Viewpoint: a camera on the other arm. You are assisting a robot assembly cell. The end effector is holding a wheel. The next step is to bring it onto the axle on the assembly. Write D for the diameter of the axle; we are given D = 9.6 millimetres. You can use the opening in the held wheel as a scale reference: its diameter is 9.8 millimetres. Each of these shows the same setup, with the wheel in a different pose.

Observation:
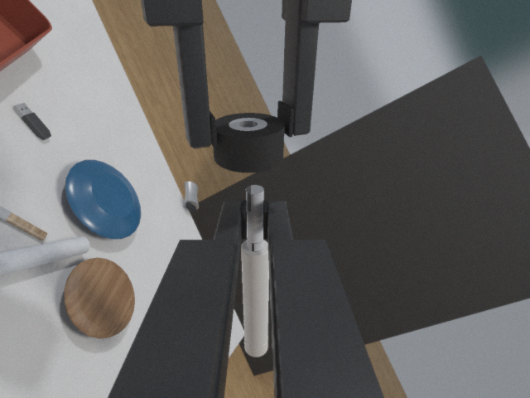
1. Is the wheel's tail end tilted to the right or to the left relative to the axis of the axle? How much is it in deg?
0 deg
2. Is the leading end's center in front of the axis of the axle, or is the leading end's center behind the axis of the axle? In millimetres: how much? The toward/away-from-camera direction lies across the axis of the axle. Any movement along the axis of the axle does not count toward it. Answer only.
8.6 mm behind
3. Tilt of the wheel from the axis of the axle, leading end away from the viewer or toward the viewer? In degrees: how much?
0 deg

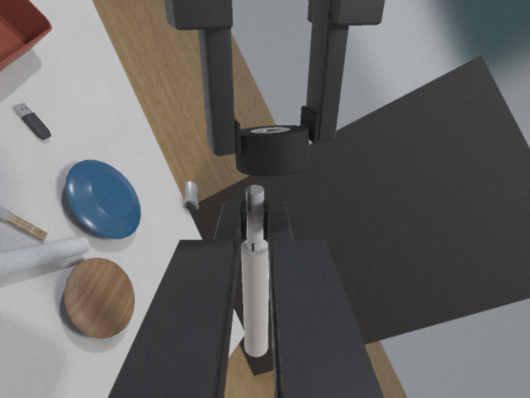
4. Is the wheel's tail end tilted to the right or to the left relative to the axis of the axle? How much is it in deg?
4 deg left
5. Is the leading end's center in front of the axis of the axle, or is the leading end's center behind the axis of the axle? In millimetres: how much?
1.1 mm in front
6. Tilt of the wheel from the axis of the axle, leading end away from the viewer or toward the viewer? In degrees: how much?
12 deg toward

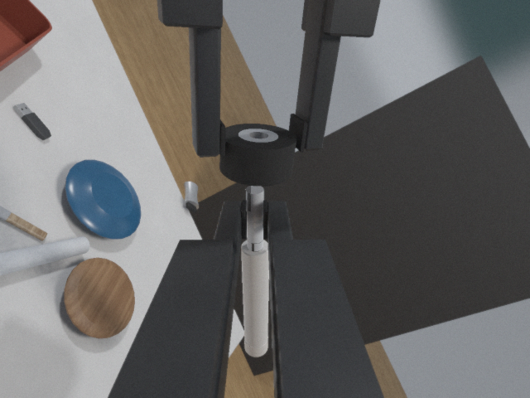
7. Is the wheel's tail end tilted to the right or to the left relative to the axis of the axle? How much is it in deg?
4 deg right
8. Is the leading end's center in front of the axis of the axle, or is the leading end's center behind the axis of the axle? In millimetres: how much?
1.9 mm in front
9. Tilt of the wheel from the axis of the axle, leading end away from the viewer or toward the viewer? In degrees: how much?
2 deg toward

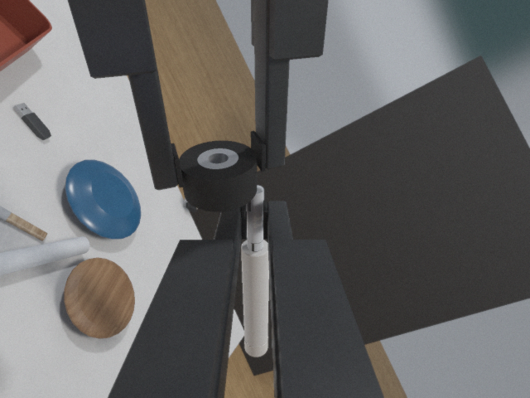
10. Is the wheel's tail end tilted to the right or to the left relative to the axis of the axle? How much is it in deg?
1 deg left
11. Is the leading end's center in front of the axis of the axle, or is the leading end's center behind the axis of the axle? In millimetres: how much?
6.0 mm in front
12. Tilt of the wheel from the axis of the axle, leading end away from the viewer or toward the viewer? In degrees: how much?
5 deg away

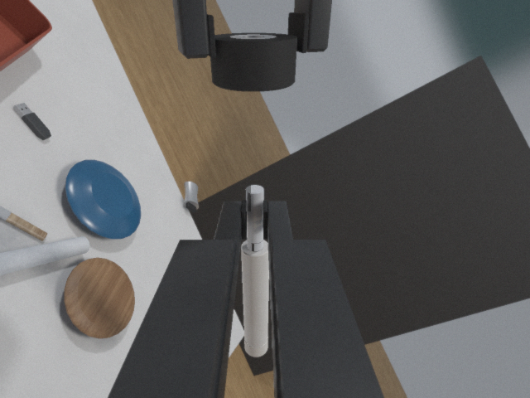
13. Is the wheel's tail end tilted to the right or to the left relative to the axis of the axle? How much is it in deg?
0 deg
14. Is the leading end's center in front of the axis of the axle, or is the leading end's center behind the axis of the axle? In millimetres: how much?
0.0 mm
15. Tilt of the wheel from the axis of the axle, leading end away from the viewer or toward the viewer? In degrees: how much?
0 deg
